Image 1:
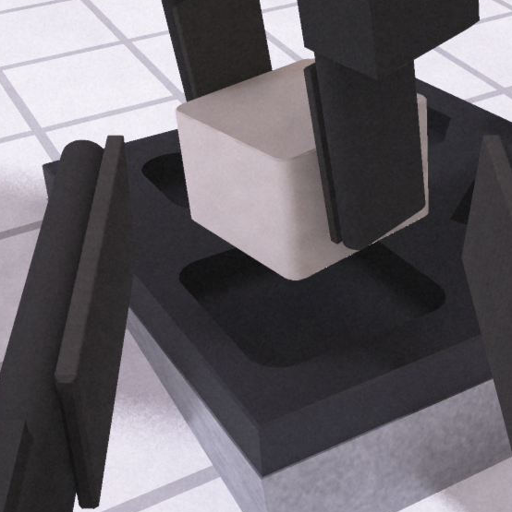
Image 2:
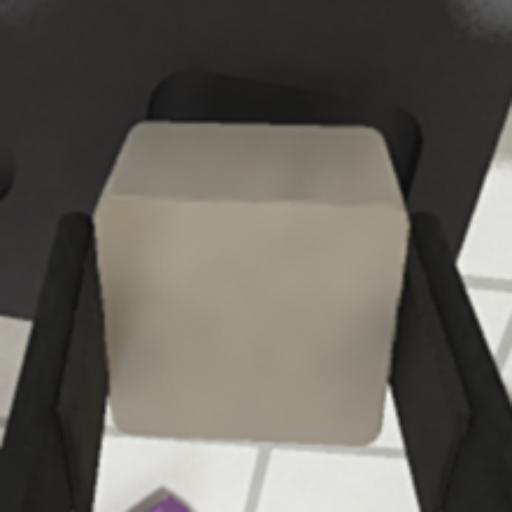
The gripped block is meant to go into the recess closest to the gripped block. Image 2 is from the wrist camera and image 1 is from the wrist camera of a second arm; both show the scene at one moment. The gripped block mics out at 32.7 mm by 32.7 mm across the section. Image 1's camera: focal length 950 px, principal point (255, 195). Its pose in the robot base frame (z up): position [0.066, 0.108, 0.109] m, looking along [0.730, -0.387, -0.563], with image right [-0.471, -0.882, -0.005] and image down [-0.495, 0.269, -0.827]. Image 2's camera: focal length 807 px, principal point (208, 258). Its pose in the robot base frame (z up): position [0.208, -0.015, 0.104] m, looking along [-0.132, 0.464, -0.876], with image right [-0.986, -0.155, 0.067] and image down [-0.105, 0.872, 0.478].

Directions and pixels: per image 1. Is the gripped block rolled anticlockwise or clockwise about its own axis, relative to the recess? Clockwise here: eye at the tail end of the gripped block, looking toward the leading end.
Anticlockwise
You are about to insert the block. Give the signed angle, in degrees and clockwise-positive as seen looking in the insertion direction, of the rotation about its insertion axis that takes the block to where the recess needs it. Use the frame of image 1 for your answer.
+8.9°
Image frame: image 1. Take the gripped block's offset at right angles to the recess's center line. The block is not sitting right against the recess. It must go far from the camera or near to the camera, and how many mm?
Near to the camera, by 3 mm.
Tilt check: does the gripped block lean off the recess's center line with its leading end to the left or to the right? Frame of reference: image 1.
Right
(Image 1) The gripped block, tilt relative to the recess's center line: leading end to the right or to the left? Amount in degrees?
1.8° right
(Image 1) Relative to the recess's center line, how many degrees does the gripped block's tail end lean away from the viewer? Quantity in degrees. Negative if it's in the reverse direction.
-1.1
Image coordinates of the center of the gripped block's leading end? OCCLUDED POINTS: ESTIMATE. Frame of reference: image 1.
(307, 214)
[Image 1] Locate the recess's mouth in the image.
(307, 284)
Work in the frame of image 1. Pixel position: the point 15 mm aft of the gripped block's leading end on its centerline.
(301, 141)
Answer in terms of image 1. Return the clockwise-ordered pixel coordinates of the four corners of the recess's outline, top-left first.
(168, 269), (340, 213), (460, 300), (265, 376)
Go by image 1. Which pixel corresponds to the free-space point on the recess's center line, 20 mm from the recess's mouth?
(303, 190)
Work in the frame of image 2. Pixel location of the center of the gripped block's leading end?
(252, 238)
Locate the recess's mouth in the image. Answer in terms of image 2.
(267, 214)
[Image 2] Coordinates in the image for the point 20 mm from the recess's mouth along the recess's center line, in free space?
(266, 278)
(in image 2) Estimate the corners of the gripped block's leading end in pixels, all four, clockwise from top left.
(127, 120), (386, 126), (362, 341), (138, 332)
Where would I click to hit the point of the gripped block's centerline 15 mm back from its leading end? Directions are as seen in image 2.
(248, 296)
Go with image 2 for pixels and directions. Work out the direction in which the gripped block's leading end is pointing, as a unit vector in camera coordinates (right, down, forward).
[0.07, -0.49, 0.87]
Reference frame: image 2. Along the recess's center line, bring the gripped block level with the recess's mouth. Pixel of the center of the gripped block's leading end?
(254, 199)
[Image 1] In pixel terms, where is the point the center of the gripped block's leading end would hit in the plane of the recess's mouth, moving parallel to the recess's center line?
(310, 275)
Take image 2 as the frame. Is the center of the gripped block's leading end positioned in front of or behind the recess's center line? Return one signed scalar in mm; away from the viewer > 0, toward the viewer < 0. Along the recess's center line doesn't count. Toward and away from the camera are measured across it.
-2
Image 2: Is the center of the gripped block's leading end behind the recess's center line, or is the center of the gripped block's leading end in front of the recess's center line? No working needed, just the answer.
In front
